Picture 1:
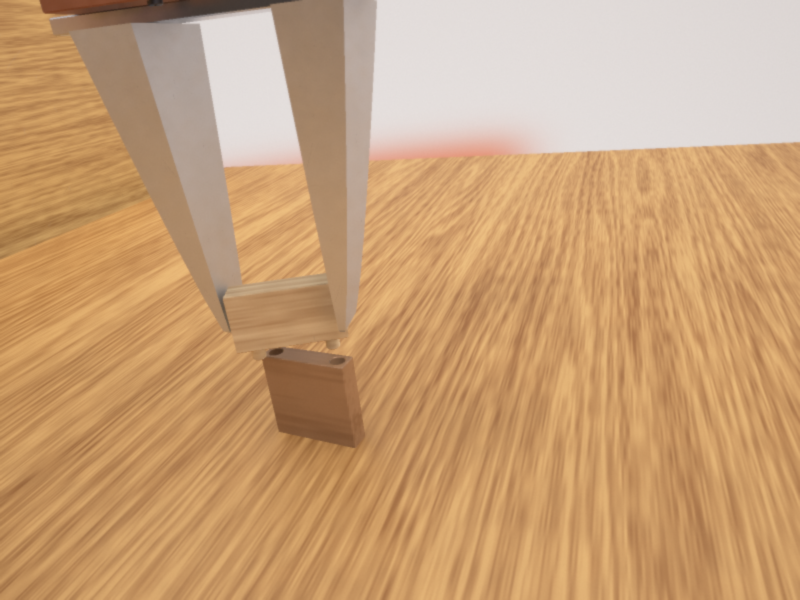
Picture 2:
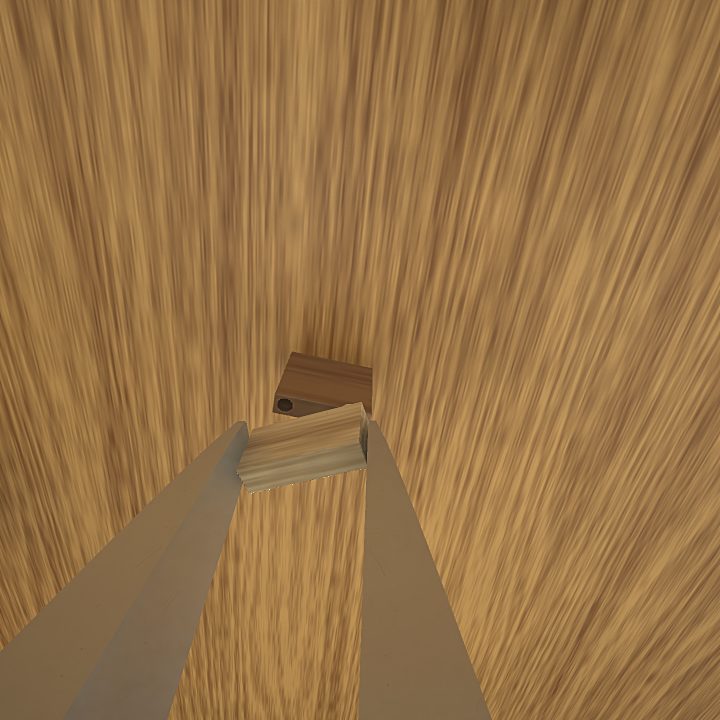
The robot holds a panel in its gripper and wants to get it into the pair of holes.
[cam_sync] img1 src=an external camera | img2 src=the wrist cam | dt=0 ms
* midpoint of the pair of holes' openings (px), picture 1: (305, 355)
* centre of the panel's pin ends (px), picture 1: (296, 352)
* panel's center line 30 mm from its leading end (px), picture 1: (283, 290)
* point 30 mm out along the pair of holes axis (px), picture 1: (293, 294)
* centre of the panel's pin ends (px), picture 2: (313, 418)
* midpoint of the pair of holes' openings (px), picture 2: (321, 413)
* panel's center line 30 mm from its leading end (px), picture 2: (302, 464)
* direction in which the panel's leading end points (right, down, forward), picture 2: [0.05, -0.46, 0.89]
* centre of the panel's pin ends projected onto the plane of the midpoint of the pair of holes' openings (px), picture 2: (313, 415)
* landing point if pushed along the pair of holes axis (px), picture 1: (297, 357)
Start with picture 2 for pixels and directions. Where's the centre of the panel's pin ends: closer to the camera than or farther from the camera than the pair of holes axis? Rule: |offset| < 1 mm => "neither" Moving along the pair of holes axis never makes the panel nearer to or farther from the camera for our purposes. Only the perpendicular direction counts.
farther
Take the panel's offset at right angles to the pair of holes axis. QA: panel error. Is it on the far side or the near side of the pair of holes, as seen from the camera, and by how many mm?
Far side, 1.7 mm
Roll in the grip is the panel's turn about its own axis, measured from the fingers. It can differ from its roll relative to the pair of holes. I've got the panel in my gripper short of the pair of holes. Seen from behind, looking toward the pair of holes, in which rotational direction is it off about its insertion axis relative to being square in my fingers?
Counter-clockwise
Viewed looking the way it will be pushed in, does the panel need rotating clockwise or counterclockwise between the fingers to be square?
clockwise
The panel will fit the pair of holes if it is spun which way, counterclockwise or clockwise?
clockwise
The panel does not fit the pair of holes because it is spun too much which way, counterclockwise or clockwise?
counterclockwise
